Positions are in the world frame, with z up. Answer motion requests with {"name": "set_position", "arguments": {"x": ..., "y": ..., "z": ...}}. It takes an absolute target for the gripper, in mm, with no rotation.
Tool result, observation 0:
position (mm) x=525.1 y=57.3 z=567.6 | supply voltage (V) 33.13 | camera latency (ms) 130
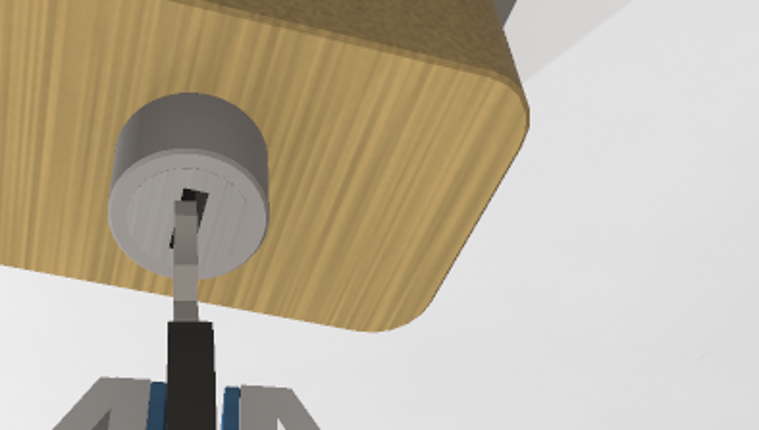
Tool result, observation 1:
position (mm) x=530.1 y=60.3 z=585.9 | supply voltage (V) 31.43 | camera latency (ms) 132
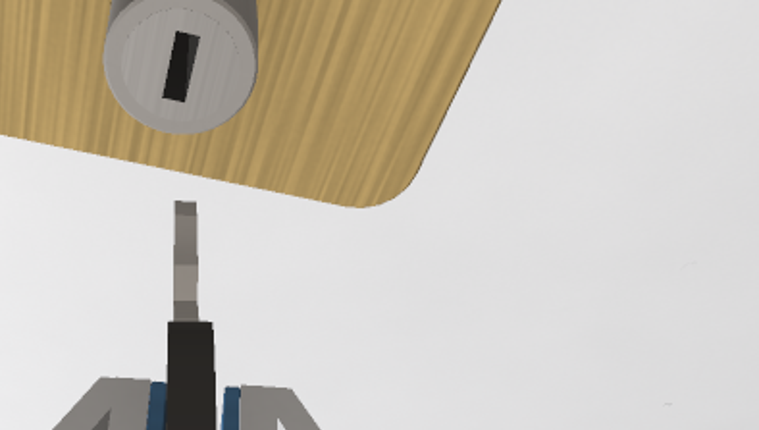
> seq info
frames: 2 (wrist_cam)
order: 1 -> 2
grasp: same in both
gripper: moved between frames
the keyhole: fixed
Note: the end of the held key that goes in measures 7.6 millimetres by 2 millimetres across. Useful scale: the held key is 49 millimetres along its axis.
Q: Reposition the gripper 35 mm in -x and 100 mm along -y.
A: {"name": "set_position", "arguments": {"x": 495.1, "y": -39.7, "z": 585.9}}
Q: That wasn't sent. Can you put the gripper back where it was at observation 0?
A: {"name": "set_position", "arguments": {"x": 525.1, "y": 57.3, "z": 567.6}}
